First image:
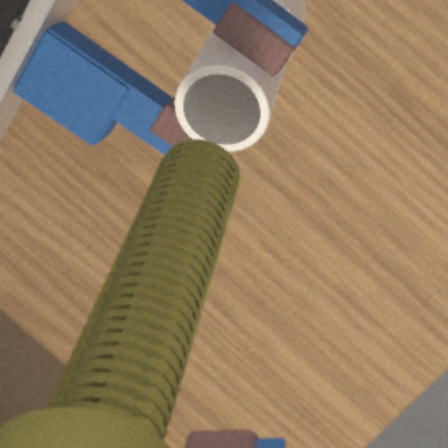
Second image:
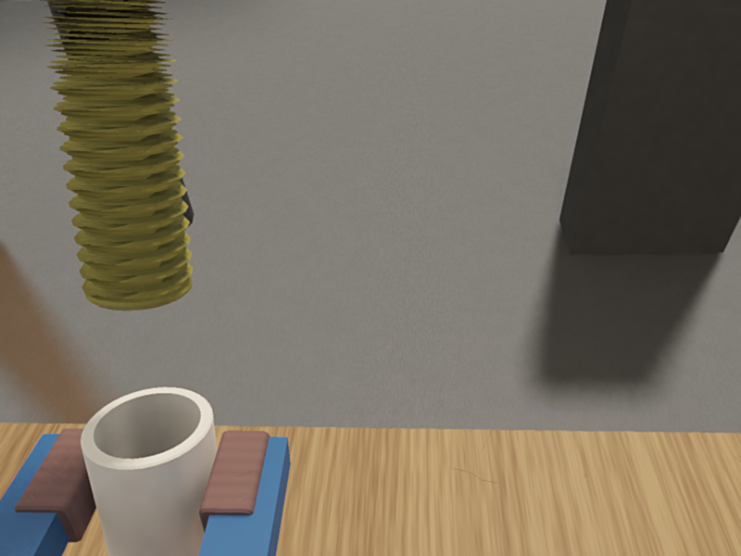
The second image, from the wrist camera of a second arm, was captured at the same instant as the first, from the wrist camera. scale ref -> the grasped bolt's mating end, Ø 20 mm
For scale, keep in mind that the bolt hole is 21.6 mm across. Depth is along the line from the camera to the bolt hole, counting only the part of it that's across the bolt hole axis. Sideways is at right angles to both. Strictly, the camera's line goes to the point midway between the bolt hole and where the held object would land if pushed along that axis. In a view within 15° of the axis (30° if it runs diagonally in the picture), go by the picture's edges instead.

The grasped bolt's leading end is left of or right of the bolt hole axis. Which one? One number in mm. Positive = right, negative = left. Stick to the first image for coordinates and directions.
1.4
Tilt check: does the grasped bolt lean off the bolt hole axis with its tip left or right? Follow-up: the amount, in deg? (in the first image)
left, 1°
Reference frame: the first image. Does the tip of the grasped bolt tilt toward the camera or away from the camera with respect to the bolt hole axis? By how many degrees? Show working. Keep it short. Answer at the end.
If it were straight, the grasped bolt would be seen about 31° from end-on
It's seen about 33° from end-on
Its back end leans 33 - 31 = 2° away from the camera, so its tip points toward the camera
Answer: toward, 2°
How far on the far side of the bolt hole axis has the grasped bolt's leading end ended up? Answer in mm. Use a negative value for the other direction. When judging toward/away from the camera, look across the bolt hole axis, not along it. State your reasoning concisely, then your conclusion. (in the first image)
The first image: tip at (201, 171), bolt hole at (221, 110)
The second image: tip at (140, 289), bolt hole at (148, 423)
Let g be the gap along the axis, d the offset away from the first image's camera, and s the offset to the right in the first image
s ≈ 1.4 mm
In the first image it looks 16.1 mm out along the axis: 0.45 g + 0.89 d - 0.01 s = 16.1
In the second image it looks 25.1 mm out along the axis: 0.8 g - 0.17 d + 0.57 s = 25.1
Solving: g = 30.9 mm, d = 2.5 mm
Answer: 2.5
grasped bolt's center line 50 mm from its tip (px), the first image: (152, 301)
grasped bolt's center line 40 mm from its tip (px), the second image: (114, 69)
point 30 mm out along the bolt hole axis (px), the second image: (125, 297)
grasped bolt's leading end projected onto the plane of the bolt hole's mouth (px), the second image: (162, 418)
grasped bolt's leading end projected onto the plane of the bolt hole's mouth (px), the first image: (223, 119)
